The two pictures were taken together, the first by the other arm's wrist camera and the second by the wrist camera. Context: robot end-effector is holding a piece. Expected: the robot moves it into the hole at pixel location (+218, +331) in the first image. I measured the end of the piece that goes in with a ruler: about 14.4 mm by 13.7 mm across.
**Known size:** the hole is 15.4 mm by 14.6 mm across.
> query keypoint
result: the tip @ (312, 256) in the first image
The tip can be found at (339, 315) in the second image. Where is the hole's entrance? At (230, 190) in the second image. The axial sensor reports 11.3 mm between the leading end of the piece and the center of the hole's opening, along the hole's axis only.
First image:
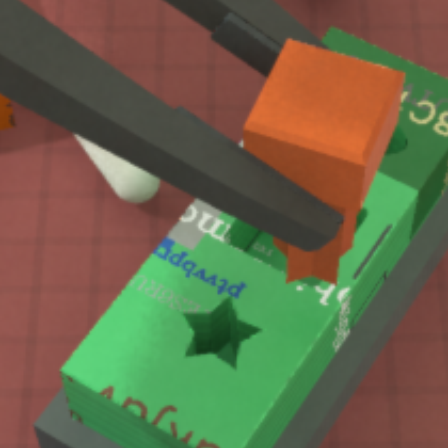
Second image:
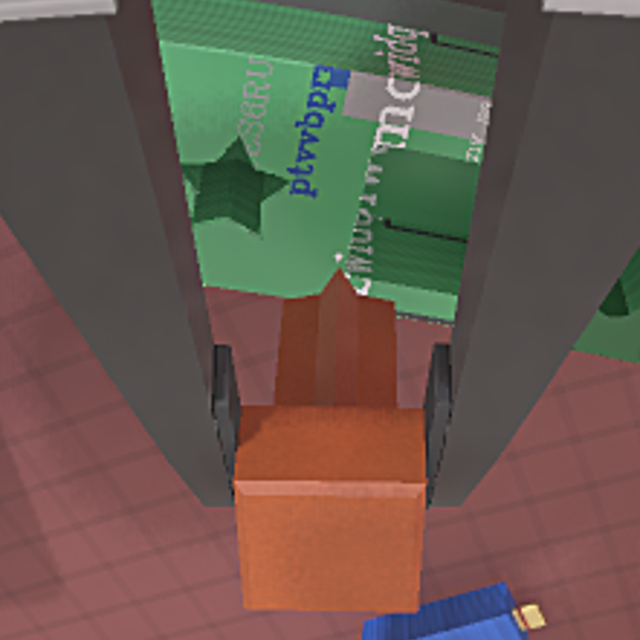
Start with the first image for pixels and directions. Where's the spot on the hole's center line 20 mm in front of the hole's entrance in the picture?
(216, 272)
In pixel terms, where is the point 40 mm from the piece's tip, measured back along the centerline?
(324, 111)
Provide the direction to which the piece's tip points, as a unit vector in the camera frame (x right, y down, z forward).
[0.00, 0.53, 0.85]
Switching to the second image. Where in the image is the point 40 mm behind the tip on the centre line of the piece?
(331, 531)
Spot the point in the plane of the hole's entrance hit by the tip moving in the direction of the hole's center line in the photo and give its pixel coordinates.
(341, 268)
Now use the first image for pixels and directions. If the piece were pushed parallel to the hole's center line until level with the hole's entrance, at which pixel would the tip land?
(309, 289)
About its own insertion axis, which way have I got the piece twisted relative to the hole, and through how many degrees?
Counterclockwise, through 11 degrees.
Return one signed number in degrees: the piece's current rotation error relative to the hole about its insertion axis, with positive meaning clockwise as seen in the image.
-11
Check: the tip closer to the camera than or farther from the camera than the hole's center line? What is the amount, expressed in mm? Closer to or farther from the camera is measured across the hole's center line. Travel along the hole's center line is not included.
Farther, 9.5 mm
